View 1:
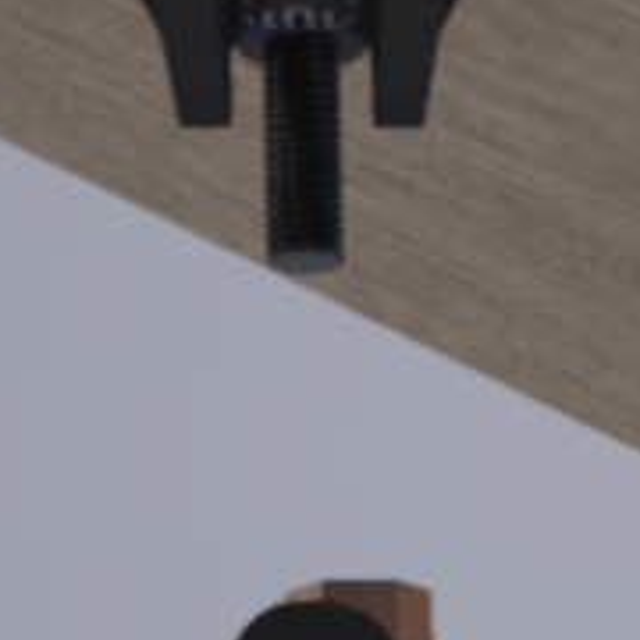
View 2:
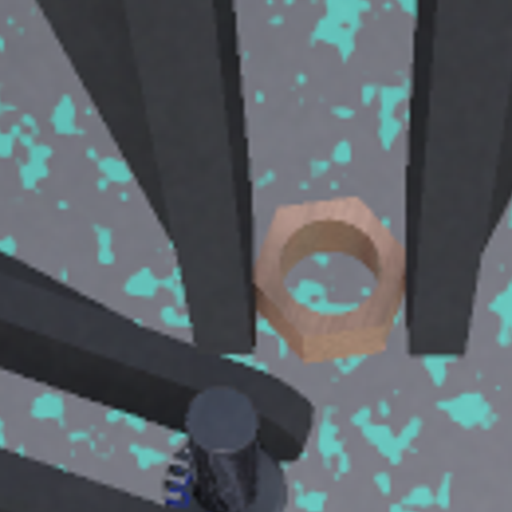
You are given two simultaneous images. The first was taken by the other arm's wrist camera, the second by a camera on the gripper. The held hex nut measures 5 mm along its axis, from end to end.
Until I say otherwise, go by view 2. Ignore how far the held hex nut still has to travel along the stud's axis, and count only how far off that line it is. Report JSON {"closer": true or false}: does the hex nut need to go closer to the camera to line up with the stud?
{"closer": true}

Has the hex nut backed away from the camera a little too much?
Yes

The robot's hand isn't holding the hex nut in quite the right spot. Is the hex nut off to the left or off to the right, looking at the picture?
It's off to the right.

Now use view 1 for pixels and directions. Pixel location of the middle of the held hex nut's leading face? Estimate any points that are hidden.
(358, 589)

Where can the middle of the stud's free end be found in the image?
(305, 264)

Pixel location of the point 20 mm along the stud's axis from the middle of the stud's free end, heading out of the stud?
(311, 531)

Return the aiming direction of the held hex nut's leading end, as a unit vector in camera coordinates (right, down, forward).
[-0.04, -0.97, 0.23]

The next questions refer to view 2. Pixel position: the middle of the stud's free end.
(222, 418)

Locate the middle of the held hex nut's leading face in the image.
(331, 296)

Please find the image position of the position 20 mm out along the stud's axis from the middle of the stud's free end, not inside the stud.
(217, 320)

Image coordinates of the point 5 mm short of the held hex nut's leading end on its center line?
(330, 266)

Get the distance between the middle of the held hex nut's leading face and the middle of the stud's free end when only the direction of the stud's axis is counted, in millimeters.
23.3 mm

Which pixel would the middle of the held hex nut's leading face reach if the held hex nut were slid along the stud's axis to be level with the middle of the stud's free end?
(321, 413)

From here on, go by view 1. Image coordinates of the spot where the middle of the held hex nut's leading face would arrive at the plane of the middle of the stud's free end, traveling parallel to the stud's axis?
(350, 291)
